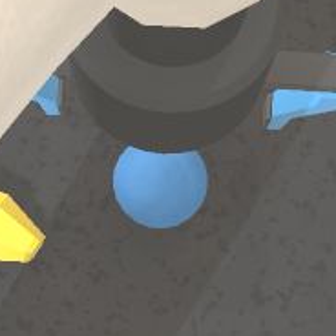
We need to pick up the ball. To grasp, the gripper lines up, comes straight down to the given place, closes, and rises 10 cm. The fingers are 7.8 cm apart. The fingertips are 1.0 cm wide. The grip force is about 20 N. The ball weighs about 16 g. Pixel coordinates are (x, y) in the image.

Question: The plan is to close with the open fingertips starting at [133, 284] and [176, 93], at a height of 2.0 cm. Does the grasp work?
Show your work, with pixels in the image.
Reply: Way in: clear.
The fingers overlap it by 1.7 cm from their tips.
Width at the pads: 3.6 cm
Once gripped, the pads press on it about 10° from head-on.
Weight: about 16 g
Center of mass: [160, 181], 0.1 cm horizontally from the middle of where it's gripped
The pads can hold that.
Answer: Yes.
